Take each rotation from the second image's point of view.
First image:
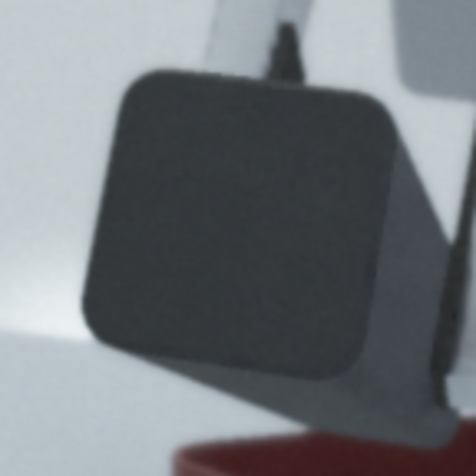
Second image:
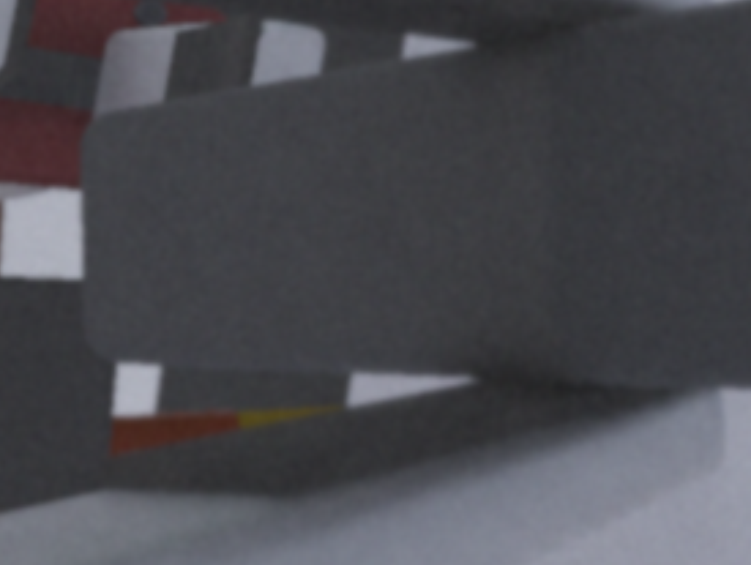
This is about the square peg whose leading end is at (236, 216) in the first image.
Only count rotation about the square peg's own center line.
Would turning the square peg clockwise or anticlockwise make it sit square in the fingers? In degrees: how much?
0 degrees
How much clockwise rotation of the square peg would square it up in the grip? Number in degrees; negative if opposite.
0
